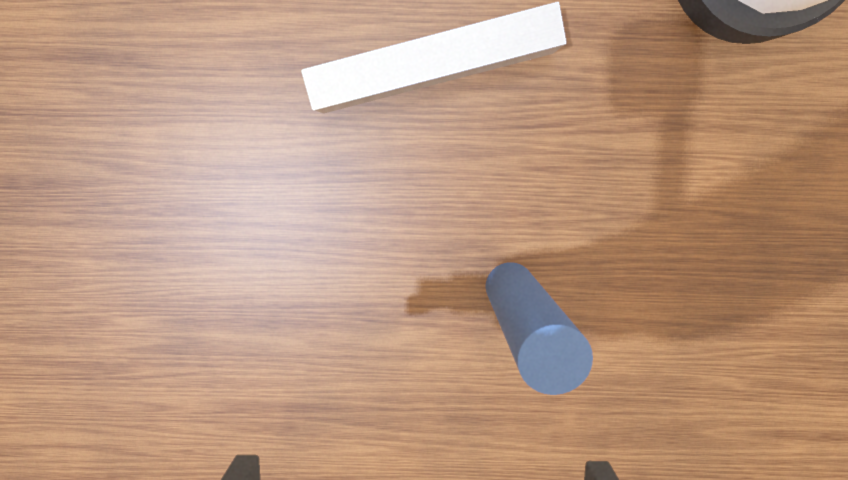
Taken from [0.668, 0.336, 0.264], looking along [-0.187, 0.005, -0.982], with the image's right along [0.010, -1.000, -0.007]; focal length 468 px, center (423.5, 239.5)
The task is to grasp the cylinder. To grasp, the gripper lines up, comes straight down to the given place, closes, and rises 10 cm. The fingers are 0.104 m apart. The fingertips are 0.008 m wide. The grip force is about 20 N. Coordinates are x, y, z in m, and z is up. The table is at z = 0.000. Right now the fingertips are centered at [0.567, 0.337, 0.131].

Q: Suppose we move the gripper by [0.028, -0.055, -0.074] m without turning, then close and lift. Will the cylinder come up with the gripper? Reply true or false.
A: true

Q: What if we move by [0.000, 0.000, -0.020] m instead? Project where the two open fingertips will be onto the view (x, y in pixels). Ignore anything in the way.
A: [280, 432] and [565, 437]

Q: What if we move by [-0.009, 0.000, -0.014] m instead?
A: [277, 463] and [570, 469]

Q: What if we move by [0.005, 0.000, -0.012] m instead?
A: [271, 432] and [573, 438]

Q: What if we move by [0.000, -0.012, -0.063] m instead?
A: [334, 376] and [563, 380]

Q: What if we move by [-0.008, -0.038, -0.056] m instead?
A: [391, 401] and [627, 406]

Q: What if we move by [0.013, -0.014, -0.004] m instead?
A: [306, 425] and [627, 430]
